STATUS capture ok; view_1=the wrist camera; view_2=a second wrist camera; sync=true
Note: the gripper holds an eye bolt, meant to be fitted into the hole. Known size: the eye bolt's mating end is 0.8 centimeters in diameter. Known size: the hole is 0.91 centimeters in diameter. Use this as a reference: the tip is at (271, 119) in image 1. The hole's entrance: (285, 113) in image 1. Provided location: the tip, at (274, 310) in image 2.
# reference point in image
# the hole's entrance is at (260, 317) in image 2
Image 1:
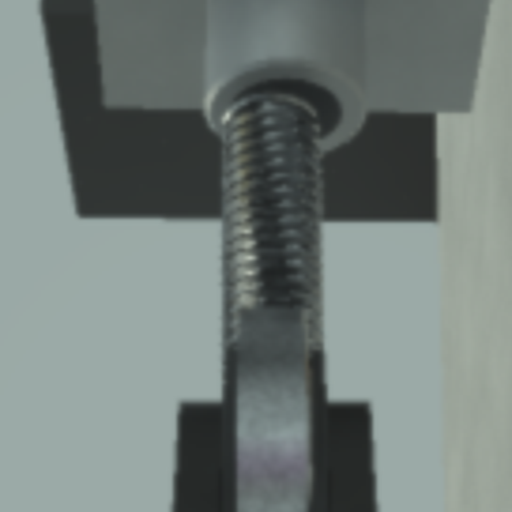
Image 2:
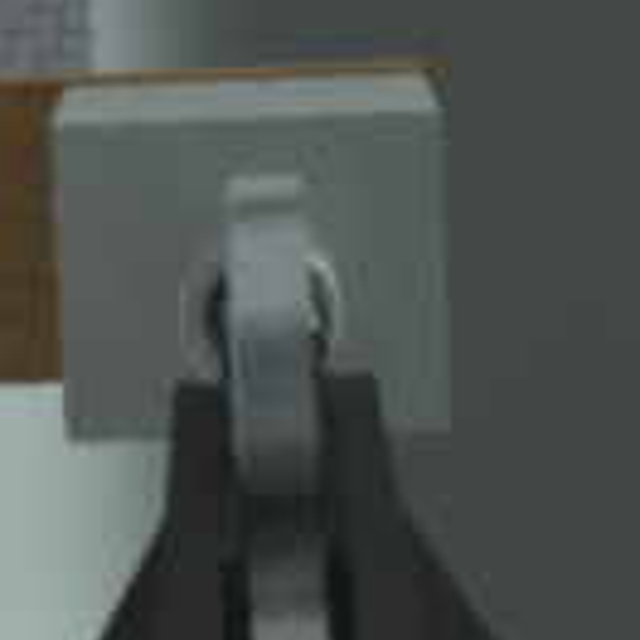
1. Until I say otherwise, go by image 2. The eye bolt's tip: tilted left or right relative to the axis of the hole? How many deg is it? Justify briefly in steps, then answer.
Tip at (274, 310)
50 mm back along its center line: (279, 482)
If it were straight, that would be at (289, 493)
The difference has a component of 10.2 px left
At about 16.6 px/mm, that's 10.2 / 16.6 = 0.6 mm
Its rear end leans asin(0.6 / 50) = 1° that way, so its tip points right
Answer: 1° right
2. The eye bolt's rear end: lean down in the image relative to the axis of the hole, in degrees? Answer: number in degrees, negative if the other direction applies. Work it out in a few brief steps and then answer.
Tip at (274, 310)
50 mm back along its center line: (279, 482)
If it were straight, that would be at (289, 493)
The difference has a component of 10.6 px up in the image
At about 16.14 px/mm, that's 10.6 / 16.14 = 0.7 mm
Its rear end leans asin(0.7 / 50) = 1° that way, so its tip points down in the image
Answer: -1
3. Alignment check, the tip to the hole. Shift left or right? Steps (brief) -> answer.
Tip at (274, 310), hole at (260, 317)
Gap along the axis ≈ 0.2 mm
Pushed straight in, it lands at (274, 309)
Its miss has a component of 14.6 px right
Scale that way ≈ 12.57 px/mm
Offset = 14.6 / 12.57 = 1.2 mm
Answer: Left
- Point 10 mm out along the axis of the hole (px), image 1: (285, 218)
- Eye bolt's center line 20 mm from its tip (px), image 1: (272, 336)
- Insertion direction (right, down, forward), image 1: [0.00, -0.90, 0.43]
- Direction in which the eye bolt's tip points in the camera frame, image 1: [-0.01, -0.91, 0.42]
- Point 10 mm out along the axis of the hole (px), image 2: (261, 346)
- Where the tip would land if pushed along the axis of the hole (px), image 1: (271, 117)
